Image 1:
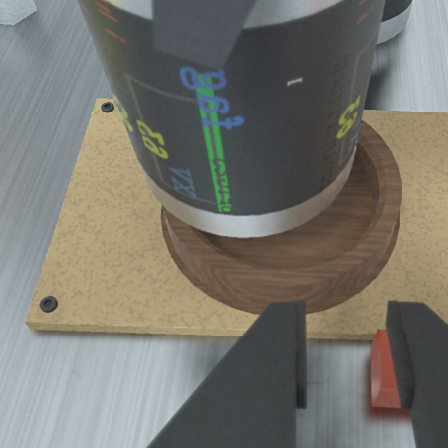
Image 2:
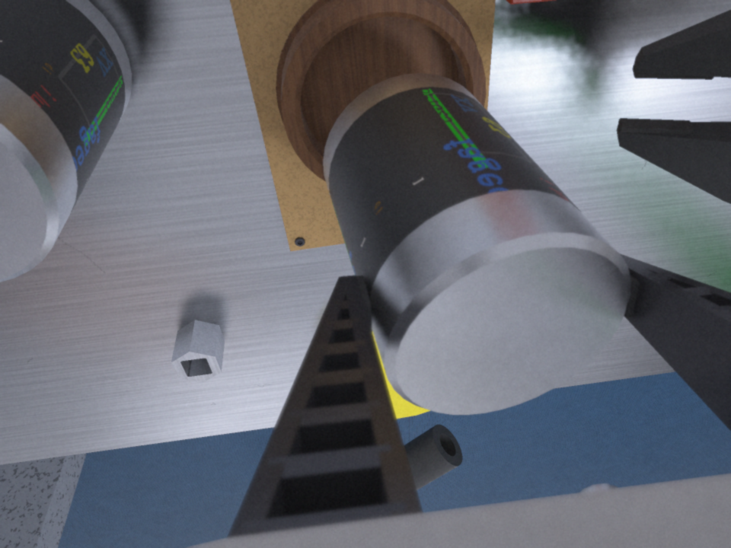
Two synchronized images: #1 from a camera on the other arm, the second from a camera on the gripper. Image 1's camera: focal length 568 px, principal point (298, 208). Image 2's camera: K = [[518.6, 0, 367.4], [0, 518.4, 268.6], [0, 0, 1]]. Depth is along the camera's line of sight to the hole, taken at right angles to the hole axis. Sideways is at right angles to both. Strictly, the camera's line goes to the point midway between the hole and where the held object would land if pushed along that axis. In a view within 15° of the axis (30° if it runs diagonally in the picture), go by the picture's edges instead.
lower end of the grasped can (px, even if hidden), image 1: (248, 146)
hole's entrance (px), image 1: (282, 177)
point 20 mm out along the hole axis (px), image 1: (283, 133)
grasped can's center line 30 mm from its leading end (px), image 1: (242, 70)
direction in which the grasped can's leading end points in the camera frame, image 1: [-0.03, 0.50, 0.87]
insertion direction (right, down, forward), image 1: [-0.04, 0.58, 0.81]
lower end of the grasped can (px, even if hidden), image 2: (405, 155)
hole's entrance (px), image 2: (385, 108)
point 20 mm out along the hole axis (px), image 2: (394, 133)
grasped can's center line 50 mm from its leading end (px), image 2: (455, 242)
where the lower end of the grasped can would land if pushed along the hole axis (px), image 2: (397, 131)
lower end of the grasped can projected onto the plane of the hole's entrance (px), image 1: (250, 186)

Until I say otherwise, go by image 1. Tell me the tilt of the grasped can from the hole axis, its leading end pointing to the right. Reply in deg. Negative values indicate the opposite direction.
1

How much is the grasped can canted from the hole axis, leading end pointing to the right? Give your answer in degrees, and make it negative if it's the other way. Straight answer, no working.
1

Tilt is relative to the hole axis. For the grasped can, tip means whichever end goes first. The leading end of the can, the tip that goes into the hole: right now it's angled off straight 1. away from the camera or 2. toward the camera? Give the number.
1

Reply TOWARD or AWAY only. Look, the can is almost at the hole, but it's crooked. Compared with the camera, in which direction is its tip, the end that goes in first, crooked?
AWAY

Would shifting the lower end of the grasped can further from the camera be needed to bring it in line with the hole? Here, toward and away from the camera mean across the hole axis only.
yes

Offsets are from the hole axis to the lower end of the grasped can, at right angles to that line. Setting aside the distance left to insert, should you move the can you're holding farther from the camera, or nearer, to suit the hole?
Farther

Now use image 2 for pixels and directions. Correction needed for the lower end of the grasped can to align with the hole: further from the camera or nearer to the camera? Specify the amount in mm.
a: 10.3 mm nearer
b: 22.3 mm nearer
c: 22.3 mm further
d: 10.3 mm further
a

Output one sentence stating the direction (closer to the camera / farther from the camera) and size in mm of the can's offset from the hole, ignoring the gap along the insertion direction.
The can is 10.3 mm farther from the camera.
